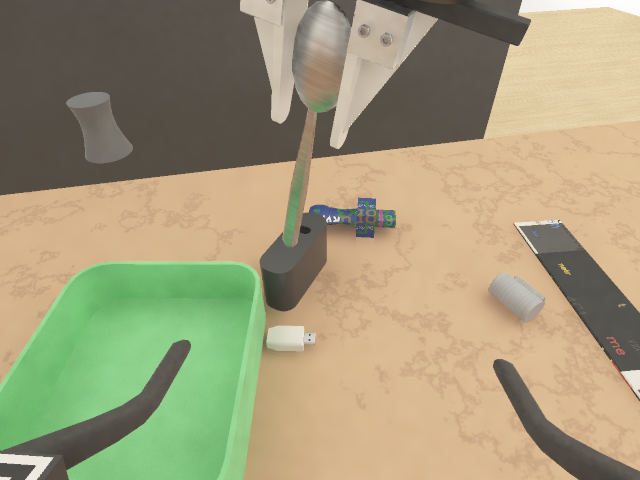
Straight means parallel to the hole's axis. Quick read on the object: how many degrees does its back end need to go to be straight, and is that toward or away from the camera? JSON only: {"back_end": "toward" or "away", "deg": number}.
{"back_end": "away", "deg": 5.8}
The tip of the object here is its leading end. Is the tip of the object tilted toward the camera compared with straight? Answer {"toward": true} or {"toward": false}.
{"toward": false}
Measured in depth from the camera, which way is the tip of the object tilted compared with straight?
Away from the camera
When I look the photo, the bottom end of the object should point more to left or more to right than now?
right
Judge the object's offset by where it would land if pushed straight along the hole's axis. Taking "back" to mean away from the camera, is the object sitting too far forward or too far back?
too far forward
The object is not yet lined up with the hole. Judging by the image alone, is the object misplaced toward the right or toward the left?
Toward the left
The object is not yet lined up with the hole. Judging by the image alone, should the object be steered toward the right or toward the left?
Toward the right
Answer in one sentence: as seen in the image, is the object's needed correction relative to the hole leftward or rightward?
Its needed correction is rightward.
